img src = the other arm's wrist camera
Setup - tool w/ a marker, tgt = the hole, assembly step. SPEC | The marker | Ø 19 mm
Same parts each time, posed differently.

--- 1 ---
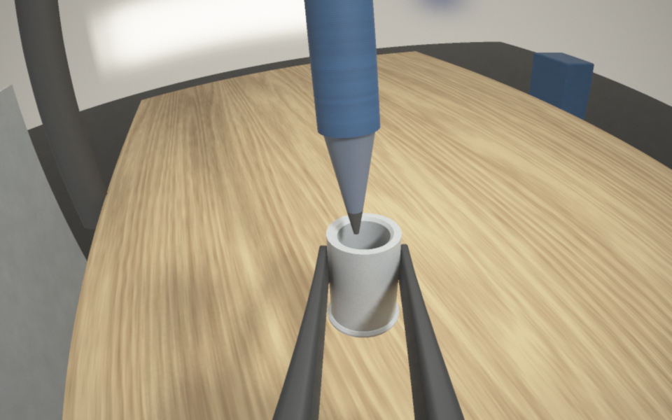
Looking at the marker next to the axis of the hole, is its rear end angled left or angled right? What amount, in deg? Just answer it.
Left, 2.6°
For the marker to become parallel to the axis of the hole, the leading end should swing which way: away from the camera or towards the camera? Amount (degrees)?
Towards, 0.2°
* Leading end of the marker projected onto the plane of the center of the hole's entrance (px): [356, 242]

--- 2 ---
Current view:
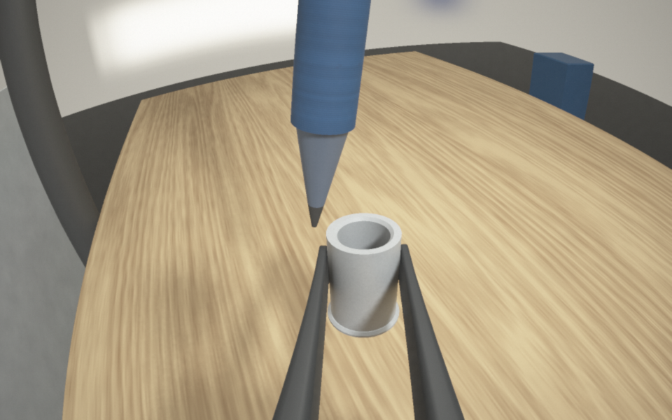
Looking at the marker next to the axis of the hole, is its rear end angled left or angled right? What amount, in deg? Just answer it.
Right, 7.7°
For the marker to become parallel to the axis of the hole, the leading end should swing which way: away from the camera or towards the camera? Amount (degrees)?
Towards, 4.7°
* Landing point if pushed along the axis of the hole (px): [315, 242]

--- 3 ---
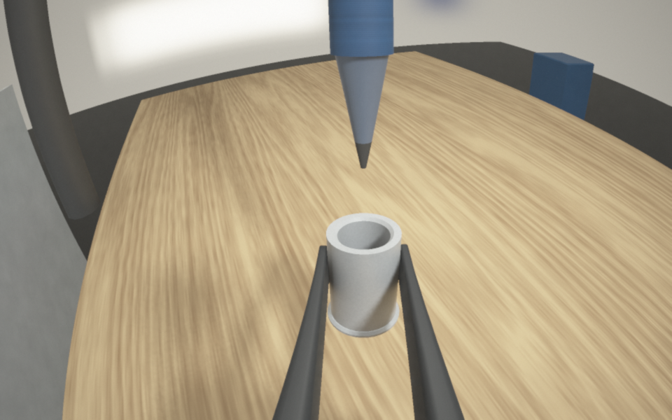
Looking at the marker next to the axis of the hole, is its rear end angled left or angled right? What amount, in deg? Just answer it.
Right, 0.1°
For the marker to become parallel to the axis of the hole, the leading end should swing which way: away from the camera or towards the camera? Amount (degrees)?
Towards, 0.1°
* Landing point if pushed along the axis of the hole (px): [363, 232]
